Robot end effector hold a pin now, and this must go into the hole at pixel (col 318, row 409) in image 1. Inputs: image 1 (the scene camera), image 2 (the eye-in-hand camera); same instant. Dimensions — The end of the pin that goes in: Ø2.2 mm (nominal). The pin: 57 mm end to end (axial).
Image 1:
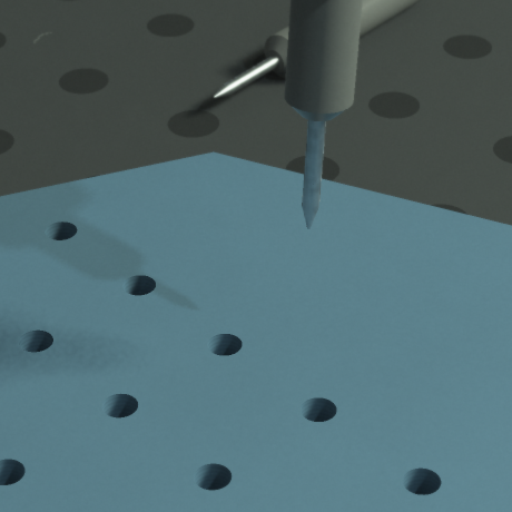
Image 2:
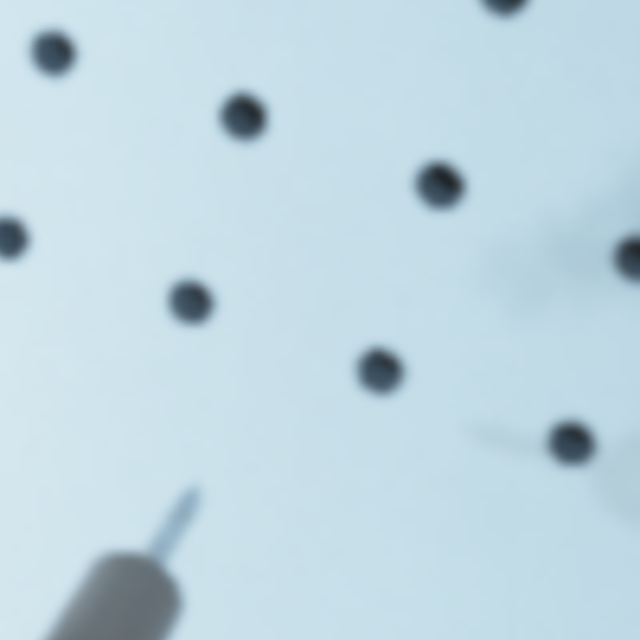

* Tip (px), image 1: (308, 228)
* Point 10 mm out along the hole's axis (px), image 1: (319, 348)
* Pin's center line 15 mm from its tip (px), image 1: (317, 120)
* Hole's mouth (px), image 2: (190, 302)
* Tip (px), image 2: (198, 484)
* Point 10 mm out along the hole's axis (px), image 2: (156, 336)
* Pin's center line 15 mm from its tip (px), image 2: (143, 577)
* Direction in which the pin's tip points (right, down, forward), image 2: [0.24, -0.57, 0.79]
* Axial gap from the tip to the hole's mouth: 20 mm
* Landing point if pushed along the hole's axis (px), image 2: (264, 403)
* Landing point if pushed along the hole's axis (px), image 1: (307, 353)
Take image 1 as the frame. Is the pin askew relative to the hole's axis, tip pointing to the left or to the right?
Left
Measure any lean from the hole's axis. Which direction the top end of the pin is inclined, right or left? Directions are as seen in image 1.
It is inclined to the right.
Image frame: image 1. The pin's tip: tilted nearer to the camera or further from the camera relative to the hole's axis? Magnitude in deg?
6 degrees nearer
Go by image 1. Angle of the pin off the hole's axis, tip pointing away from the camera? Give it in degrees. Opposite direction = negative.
-6
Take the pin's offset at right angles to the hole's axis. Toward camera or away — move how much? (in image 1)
11 mm toward the camera.
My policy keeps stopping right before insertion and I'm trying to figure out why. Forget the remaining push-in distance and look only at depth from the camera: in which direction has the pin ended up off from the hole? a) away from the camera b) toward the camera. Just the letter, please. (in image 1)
a
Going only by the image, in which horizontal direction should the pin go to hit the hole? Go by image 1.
Rightward
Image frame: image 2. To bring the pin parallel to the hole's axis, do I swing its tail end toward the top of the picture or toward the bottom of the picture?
Up
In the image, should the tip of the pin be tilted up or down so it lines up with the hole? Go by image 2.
down
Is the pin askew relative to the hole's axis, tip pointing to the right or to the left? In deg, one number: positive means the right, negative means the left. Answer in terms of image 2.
0
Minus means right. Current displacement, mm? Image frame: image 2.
-7 mm
